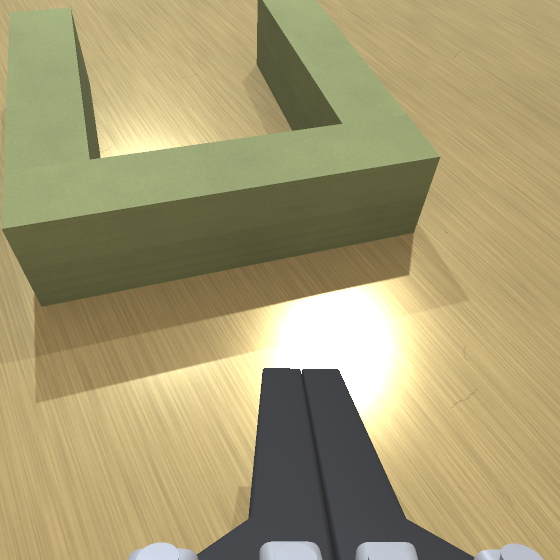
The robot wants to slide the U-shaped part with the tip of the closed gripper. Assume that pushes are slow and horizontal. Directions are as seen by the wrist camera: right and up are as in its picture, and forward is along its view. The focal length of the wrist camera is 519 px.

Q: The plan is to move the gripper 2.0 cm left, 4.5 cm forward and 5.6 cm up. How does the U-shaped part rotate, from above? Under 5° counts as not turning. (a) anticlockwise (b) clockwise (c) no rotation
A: c
